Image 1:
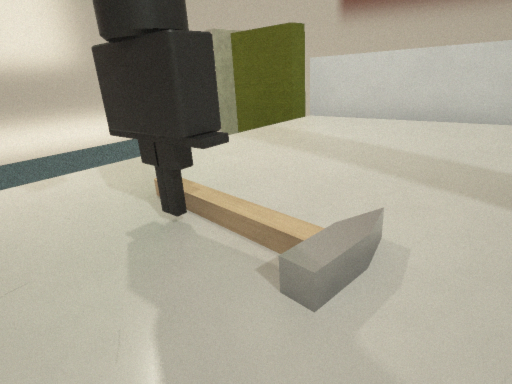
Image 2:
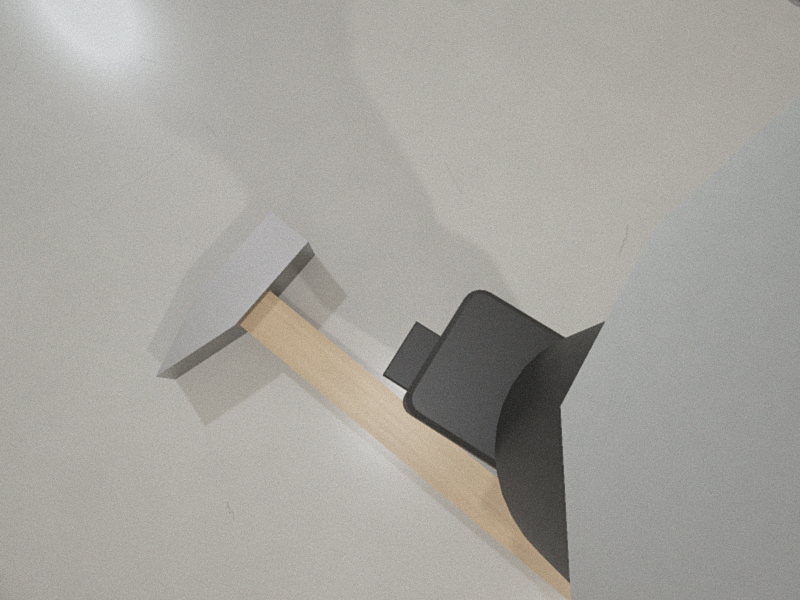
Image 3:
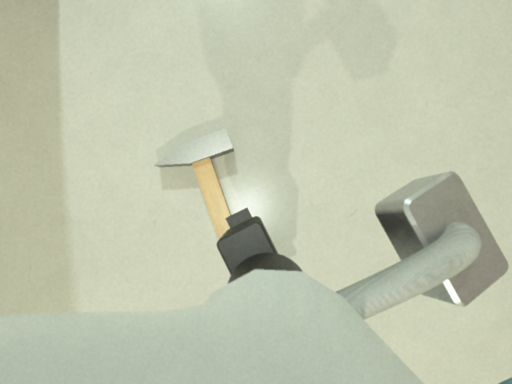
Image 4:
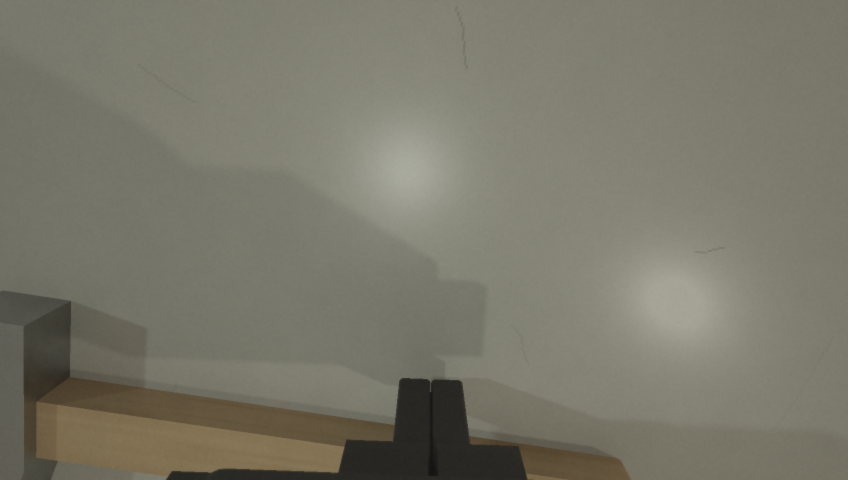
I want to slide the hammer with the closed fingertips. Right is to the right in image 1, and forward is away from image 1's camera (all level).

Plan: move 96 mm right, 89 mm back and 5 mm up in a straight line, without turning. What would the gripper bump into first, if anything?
The hammer
